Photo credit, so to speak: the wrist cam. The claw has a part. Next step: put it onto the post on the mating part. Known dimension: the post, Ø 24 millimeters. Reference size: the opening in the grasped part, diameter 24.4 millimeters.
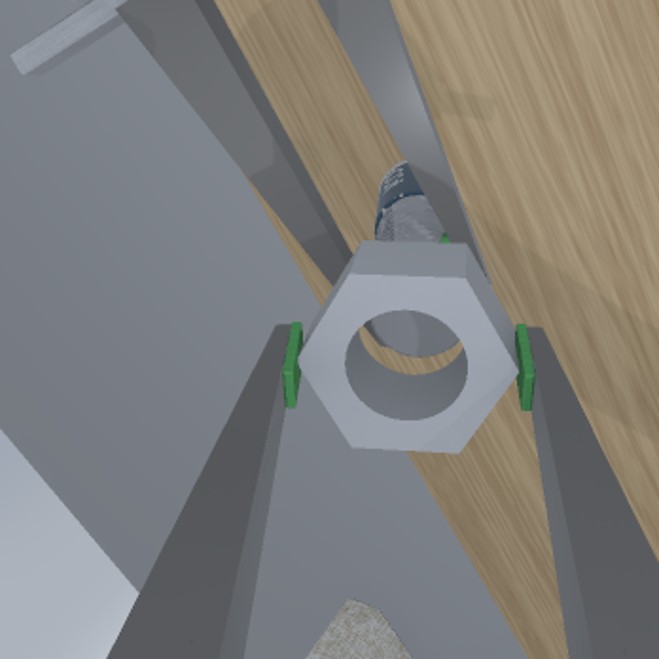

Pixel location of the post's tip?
(420,312)
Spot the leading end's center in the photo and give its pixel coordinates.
(413,324)
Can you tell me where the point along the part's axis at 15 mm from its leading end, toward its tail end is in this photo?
(408,354)
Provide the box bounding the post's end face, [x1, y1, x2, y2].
[372, 266, 469, 355]
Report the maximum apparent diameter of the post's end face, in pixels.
97
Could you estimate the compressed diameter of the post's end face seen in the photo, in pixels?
89
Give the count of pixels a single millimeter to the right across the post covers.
4.5
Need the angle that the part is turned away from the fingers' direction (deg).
12.2
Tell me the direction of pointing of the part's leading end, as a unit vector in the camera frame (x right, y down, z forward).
[0.11, -0.36, 0.93]
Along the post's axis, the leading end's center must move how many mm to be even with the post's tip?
4 mm
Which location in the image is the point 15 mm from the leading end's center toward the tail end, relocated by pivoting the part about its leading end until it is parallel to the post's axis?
(413,354)
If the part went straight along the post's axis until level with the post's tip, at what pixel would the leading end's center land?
(413,317)
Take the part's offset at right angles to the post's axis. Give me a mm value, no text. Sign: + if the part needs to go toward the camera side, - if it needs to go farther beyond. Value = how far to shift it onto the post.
1
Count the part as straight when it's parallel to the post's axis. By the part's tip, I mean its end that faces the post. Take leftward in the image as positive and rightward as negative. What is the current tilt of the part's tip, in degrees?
-4.0°
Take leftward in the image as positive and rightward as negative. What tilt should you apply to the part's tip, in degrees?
4.0°
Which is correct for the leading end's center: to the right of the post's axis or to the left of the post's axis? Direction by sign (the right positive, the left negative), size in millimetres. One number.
-2
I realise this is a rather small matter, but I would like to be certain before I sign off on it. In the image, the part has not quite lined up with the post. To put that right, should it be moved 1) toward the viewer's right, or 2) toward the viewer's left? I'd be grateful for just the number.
1
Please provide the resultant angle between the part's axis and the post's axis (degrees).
4.0
